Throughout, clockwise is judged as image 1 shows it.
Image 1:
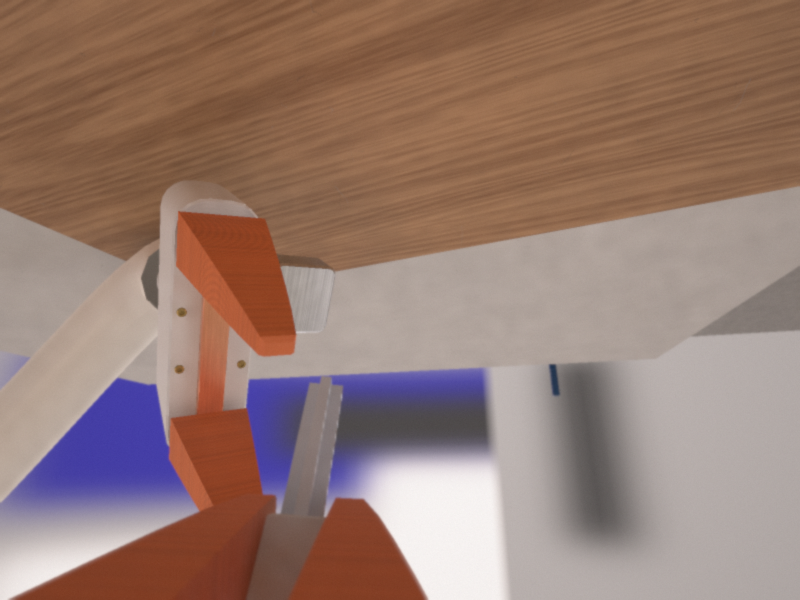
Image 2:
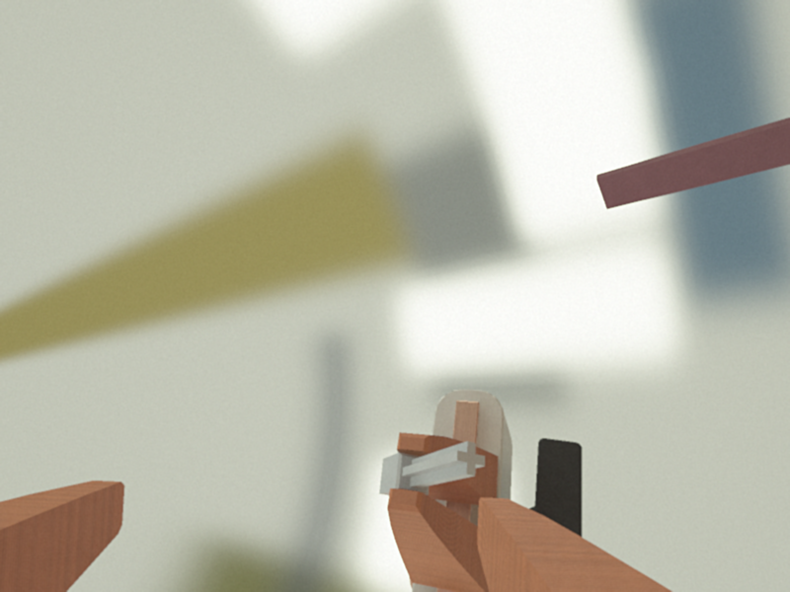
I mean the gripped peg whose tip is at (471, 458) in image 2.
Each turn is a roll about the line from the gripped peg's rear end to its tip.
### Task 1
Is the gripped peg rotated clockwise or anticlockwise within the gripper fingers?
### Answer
clockwise
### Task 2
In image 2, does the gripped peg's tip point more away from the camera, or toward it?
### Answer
toward
